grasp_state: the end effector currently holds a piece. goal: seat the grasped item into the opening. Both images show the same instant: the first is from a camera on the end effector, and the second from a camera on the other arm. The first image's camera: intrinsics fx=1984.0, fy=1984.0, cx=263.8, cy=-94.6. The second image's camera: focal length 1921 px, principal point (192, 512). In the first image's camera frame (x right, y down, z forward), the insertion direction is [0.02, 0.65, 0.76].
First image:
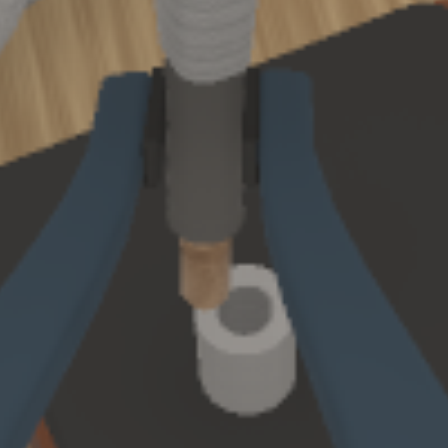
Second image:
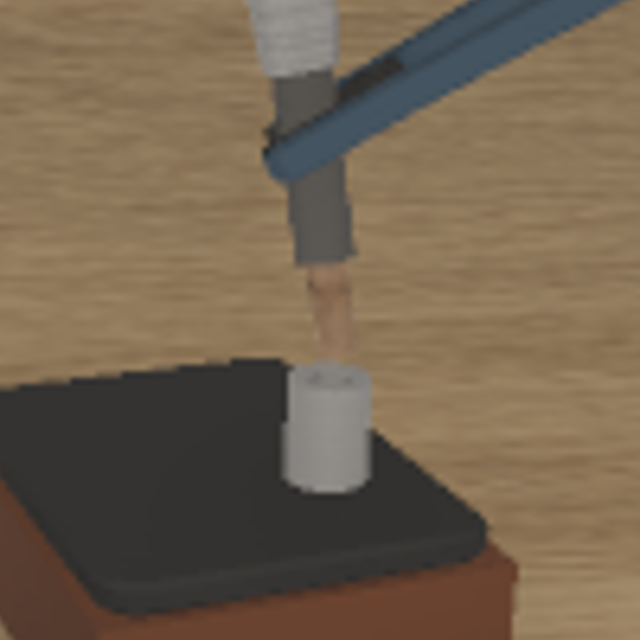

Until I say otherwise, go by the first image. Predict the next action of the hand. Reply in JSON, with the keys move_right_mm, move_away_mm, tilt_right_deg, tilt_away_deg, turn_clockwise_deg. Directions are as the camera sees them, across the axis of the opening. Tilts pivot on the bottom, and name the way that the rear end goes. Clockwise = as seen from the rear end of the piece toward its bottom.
{"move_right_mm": 3.9, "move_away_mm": 0.5, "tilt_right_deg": -3, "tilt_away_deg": -10, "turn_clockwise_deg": 0}

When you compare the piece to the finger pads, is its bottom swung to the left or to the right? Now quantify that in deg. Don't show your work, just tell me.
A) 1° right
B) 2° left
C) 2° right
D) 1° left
B

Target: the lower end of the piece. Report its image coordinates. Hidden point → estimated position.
(205, 295)

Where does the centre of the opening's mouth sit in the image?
(244, 309)

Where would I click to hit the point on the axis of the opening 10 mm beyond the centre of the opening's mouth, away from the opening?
(242, 259)

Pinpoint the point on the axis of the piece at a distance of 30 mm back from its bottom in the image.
(205, 87)

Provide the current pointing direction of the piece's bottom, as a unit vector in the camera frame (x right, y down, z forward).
[-0.02, 0.77, 0.64]

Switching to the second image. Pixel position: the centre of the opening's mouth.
(330, 376)

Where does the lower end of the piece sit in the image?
(338, 355)

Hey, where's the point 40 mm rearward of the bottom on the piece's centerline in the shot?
(295, 24)

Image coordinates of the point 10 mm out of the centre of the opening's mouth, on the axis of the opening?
(334, 300)

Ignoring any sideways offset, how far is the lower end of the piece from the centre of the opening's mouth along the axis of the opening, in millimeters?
4.2 mm

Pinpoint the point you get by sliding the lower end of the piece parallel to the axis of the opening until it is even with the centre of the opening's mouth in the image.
(336, 388)

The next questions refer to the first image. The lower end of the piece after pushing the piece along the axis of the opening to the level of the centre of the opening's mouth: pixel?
(207, 315)
